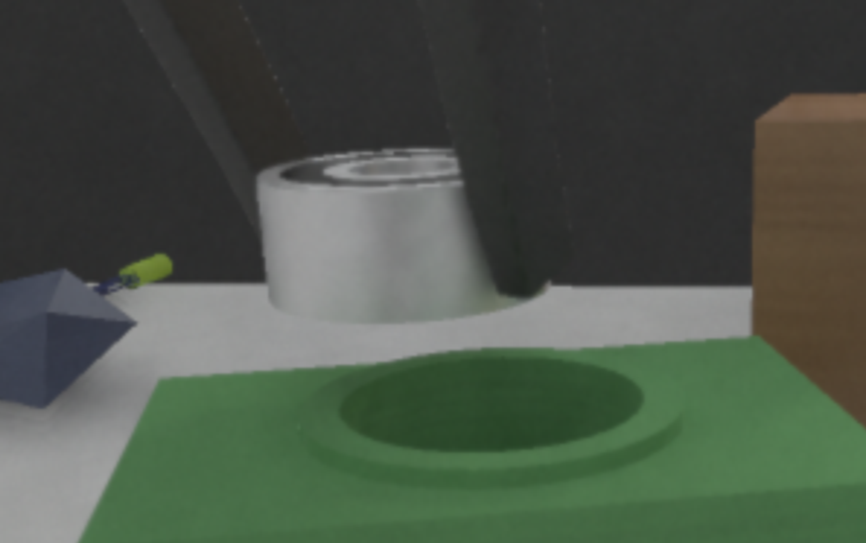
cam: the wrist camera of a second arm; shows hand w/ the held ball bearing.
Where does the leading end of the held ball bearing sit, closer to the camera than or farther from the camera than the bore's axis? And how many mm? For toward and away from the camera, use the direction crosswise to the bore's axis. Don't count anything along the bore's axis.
Farther, 18 mm

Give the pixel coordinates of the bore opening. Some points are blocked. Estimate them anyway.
(491, 399)

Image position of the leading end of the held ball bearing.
(410, 287)

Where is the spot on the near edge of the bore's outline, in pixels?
(499, 452)

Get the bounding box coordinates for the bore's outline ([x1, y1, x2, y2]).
[340, 357, 643, 452]

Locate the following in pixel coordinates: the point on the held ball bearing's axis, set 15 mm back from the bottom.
(404, 194)

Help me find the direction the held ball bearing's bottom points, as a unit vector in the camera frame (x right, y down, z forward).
[0.04, 0.95, 0.32]

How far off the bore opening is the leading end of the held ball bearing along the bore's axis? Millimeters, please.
14 mm

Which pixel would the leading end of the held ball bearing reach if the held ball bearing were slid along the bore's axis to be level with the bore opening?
(416, 369)

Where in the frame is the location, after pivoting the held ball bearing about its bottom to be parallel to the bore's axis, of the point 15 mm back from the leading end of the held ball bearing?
(404, 194)
